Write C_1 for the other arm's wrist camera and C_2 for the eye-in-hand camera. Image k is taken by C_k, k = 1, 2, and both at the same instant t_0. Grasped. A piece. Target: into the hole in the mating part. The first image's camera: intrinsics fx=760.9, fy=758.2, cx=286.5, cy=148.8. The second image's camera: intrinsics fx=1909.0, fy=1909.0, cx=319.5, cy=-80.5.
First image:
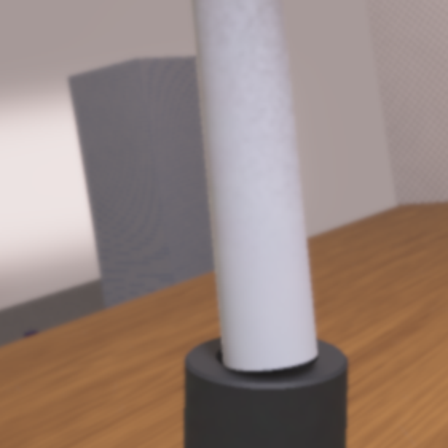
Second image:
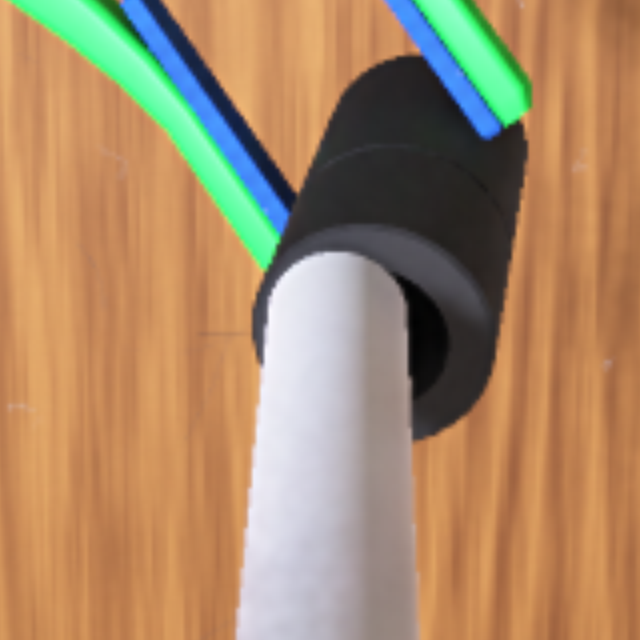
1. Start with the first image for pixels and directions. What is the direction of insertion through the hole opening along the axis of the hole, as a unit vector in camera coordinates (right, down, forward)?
[-0.02, 1.00, 0.05]
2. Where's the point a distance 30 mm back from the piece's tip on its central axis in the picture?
(246, 100)
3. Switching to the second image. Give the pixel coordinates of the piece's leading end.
(337, 314)
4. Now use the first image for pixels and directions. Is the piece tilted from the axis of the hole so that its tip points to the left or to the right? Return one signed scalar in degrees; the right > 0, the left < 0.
+6
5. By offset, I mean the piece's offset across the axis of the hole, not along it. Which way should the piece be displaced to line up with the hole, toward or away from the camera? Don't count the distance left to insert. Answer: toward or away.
away
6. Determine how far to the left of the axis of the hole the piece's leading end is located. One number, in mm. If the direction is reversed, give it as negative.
-0.4
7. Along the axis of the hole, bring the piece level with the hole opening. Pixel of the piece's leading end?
(270, 365)
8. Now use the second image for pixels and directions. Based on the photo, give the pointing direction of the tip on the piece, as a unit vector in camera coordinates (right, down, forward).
[0.02, -0.30, 0.96]
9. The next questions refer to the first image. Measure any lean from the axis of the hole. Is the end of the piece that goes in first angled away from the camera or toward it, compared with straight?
toward
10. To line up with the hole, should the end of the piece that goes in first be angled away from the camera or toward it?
away
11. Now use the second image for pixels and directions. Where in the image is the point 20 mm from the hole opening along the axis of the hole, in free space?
(331, 481)
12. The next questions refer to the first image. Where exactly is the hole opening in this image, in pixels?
(266, 355)
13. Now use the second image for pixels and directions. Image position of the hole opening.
(372, 338)
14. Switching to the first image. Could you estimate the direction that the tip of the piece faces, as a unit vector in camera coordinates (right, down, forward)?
[0.09, 0.99, -0.04]
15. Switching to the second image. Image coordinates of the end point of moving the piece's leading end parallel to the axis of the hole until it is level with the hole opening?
(339, 308)
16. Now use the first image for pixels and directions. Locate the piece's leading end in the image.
(270, 357)
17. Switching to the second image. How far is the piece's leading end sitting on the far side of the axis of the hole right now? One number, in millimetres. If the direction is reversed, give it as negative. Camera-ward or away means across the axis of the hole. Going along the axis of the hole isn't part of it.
-1.7
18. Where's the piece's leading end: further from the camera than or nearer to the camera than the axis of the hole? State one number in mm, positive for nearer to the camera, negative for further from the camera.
+1.7
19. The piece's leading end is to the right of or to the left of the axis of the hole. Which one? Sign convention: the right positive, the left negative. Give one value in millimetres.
-3.2
